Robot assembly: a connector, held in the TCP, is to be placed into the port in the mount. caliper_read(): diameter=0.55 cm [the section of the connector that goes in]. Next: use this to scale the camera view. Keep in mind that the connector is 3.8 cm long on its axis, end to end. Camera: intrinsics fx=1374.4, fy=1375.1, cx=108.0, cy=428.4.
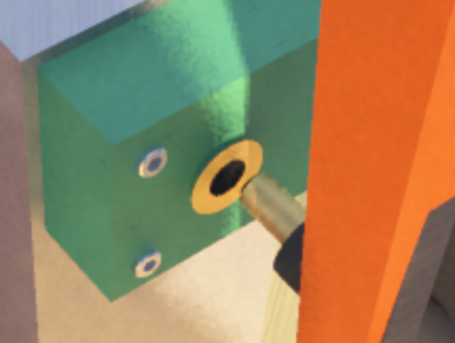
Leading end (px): (251, 184)
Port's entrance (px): (227, 177)
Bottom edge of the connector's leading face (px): (240, 195)
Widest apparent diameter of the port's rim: 46 px
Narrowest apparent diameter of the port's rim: 22 px
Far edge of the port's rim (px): (235, 185)
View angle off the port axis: 60.4 degrees
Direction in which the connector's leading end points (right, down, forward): [-0.62, -0.71, 0.34]
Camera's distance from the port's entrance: 18.5 cm
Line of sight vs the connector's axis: 66.7 degrees
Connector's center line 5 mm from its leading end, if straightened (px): (275, 208)
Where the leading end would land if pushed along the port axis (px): (238, 172)
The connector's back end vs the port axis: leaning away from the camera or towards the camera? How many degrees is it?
Away, 5.3 degrees
